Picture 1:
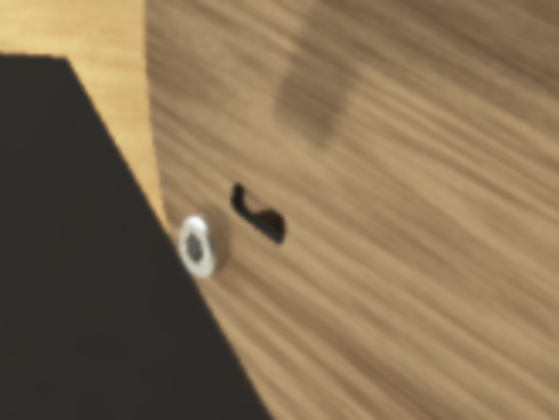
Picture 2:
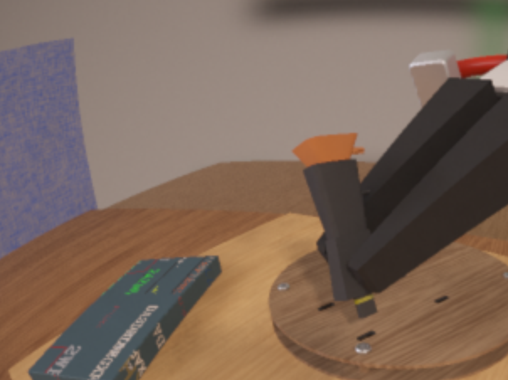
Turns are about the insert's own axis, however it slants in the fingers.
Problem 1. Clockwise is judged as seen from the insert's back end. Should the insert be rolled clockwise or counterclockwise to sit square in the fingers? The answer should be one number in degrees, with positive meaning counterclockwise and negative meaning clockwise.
-1
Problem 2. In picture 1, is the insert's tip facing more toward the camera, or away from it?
away
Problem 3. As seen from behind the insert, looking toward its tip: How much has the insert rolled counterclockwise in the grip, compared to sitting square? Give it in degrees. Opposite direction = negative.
1
